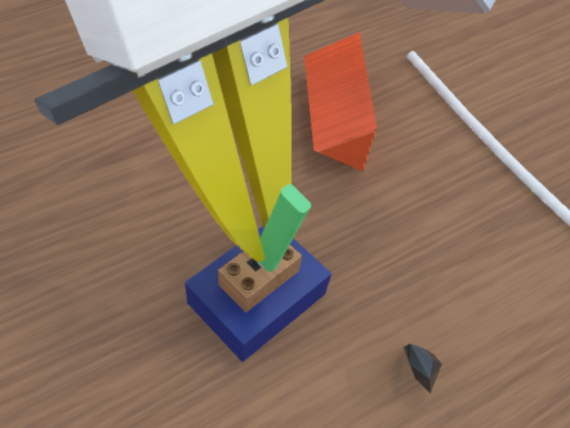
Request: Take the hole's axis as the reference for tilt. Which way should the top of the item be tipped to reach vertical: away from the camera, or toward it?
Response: away
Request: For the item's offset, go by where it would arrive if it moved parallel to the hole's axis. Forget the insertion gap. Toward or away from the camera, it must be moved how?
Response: Away from the camera
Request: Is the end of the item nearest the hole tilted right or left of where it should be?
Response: left
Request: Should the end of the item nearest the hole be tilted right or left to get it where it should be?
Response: right
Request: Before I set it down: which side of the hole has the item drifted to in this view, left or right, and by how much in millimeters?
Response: Right, 4.0 millimeters
